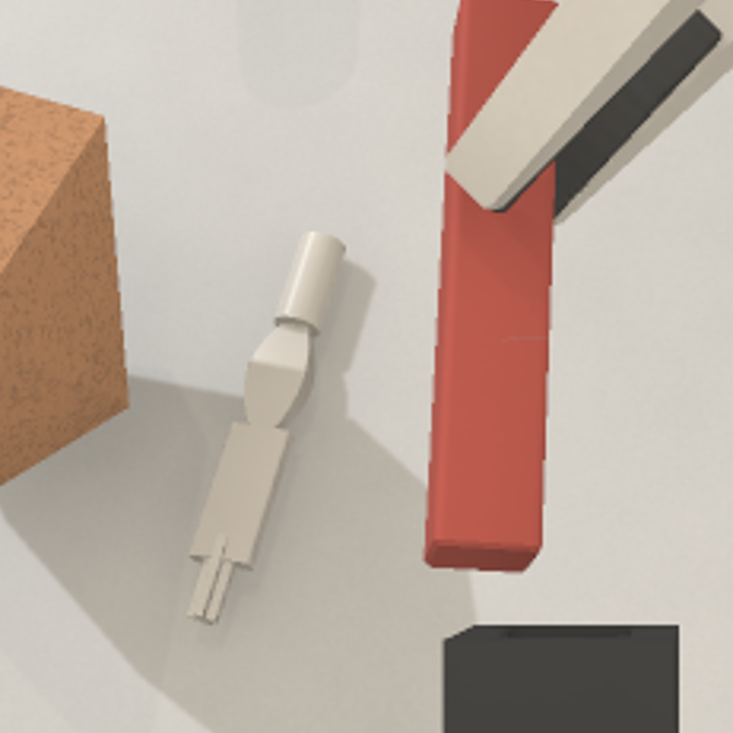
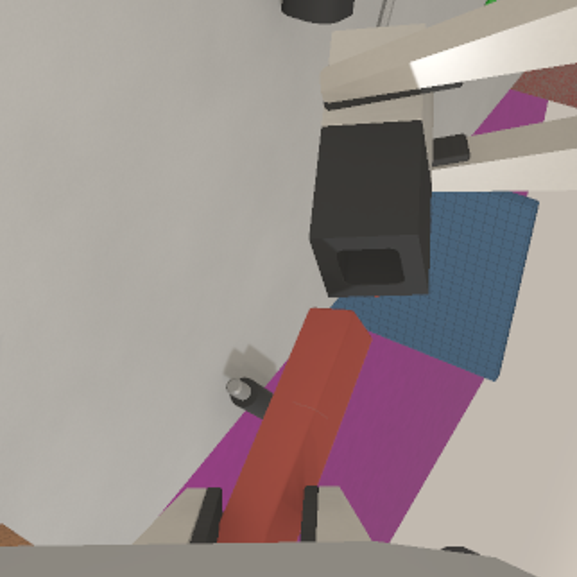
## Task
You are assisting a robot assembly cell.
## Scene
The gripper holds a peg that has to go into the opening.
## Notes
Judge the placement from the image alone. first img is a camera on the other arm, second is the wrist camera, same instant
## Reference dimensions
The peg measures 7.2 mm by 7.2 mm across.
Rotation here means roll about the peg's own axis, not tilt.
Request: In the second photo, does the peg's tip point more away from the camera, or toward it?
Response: away
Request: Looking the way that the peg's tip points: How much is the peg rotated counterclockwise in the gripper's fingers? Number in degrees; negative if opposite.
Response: 25
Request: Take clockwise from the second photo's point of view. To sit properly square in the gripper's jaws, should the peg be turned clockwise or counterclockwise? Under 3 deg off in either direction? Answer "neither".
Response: clockwise
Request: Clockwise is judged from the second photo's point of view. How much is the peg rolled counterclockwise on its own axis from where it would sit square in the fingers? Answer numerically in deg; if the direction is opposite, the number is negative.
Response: 25
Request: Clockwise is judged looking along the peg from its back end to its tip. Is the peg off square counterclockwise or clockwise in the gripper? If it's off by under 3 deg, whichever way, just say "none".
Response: counterclockwise
